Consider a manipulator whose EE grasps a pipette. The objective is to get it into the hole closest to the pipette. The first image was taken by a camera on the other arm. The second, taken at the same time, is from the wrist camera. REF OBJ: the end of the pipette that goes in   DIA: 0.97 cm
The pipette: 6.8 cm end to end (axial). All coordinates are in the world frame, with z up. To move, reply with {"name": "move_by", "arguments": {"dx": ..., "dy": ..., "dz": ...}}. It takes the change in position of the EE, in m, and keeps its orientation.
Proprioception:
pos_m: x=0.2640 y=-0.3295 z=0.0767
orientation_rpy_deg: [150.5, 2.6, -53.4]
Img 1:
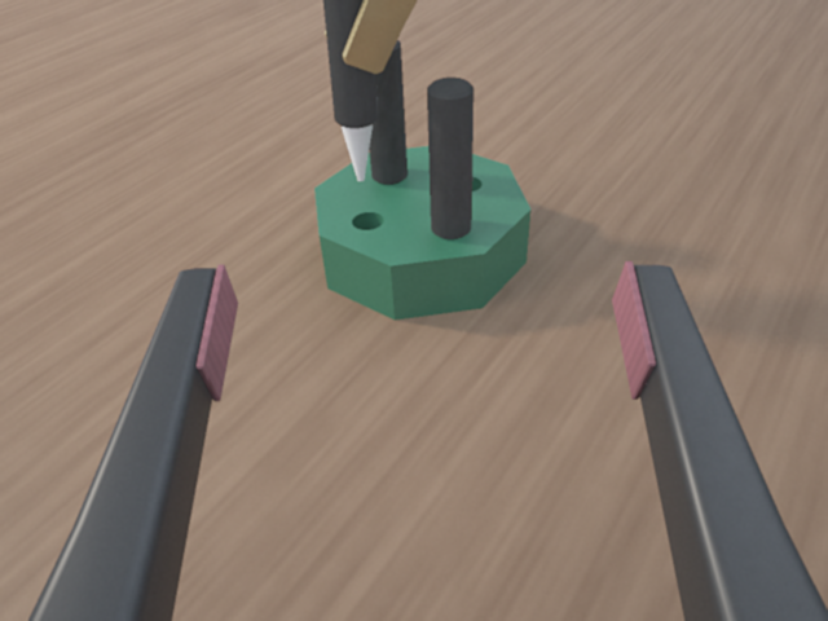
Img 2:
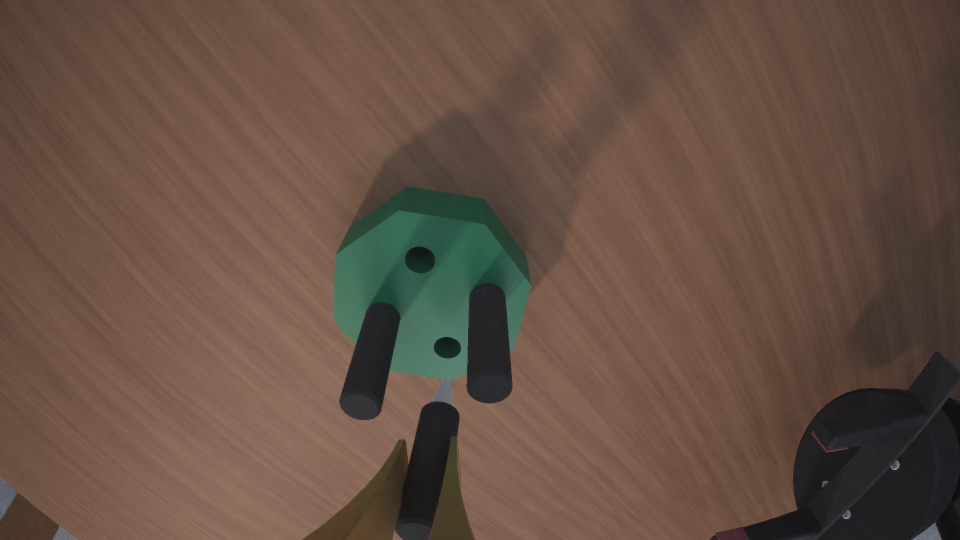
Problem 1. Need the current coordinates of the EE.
x=0.2640 y=-0.3295 z=0.0767

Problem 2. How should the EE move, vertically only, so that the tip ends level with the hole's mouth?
{"name": "move_by", "arguments": {"dx": 0.0000, "dy": 0.0000, "dz": -0.0162}}
